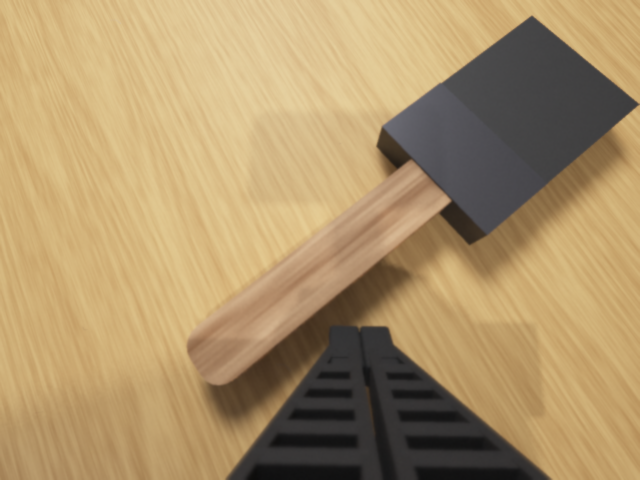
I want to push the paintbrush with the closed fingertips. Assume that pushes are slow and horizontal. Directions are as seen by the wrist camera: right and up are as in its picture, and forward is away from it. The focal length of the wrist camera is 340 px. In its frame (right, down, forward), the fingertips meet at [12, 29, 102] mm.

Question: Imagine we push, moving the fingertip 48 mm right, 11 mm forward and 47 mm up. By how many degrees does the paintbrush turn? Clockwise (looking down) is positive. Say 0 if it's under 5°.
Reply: -14
